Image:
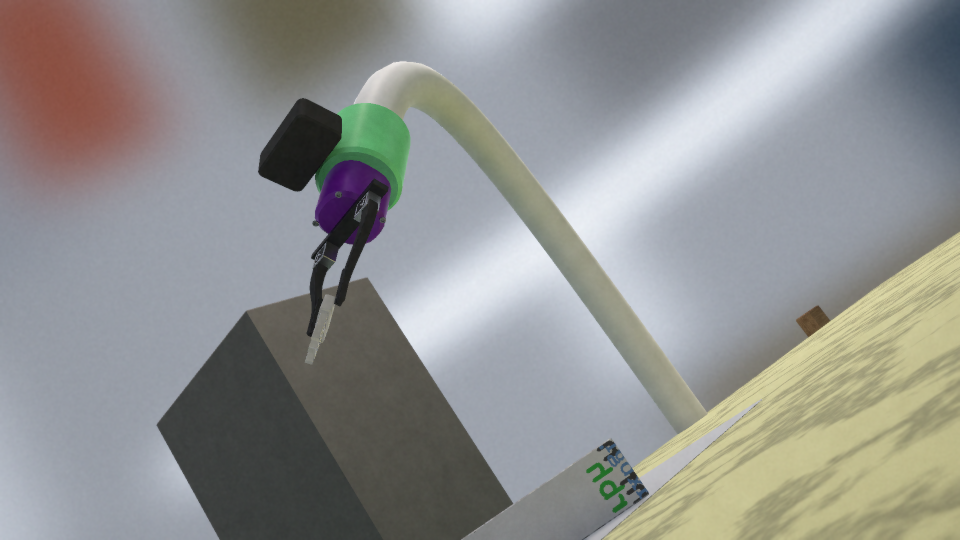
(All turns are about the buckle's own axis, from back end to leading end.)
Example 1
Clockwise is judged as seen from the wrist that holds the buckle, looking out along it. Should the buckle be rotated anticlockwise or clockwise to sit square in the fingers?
Anticlockwise
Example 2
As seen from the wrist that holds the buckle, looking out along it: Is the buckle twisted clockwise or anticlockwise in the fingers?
Clockwise
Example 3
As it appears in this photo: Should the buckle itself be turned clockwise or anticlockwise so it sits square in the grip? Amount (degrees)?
19 deg clockwise
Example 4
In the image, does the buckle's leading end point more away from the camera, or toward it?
Toward
